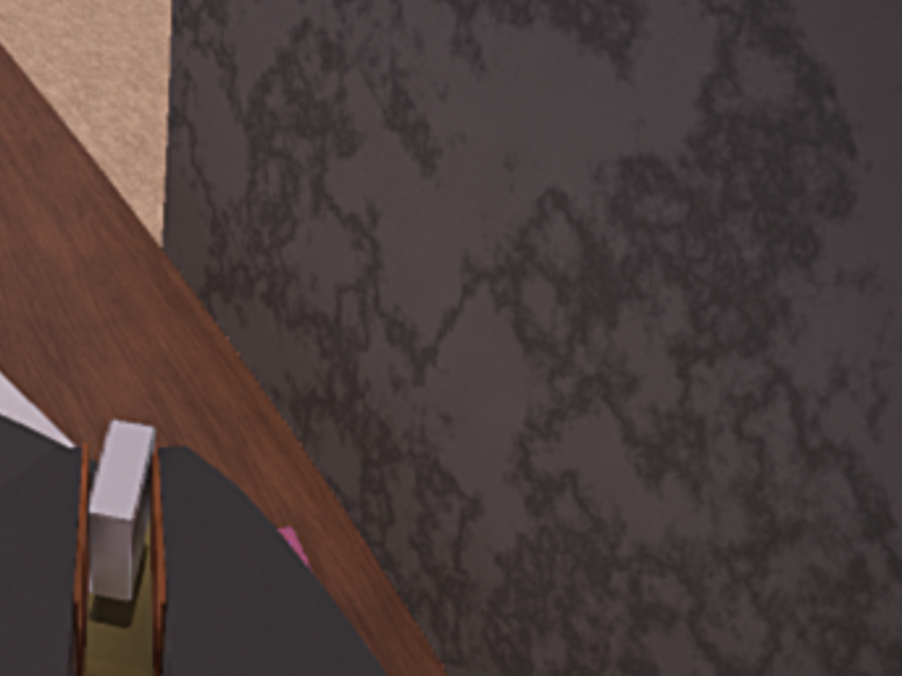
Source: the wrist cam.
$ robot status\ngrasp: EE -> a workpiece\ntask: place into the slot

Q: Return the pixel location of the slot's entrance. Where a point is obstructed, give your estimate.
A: (119, 581)
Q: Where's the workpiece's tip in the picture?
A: (120, 554)
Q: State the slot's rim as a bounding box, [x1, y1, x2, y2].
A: [87, 536, 150, 629]
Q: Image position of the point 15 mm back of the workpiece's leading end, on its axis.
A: (121, 509)
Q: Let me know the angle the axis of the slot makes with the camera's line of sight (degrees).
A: 24
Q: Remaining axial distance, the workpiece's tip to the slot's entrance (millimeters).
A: 11 mm
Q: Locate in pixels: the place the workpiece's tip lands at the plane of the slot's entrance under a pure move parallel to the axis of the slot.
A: (120, 581)
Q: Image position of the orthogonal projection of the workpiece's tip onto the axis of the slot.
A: (120, 554)
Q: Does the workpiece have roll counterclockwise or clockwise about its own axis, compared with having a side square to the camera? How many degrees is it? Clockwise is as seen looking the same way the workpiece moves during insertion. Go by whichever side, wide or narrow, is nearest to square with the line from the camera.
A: 11° clockwise
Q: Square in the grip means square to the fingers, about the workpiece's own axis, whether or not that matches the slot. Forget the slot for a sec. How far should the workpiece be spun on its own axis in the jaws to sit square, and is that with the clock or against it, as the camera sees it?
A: 12 degrees against the clock
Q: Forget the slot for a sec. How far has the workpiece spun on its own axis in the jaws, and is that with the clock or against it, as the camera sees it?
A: 12 degrees with the clock
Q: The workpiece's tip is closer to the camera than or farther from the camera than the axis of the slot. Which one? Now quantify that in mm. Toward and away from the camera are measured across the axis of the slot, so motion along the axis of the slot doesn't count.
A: 0 mm
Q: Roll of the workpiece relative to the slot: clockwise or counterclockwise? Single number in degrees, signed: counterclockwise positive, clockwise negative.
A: 0
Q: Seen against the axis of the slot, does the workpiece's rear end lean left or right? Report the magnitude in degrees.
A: 0°
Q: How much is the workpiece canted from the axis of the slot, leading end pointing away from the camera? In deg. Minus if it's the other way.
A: 0
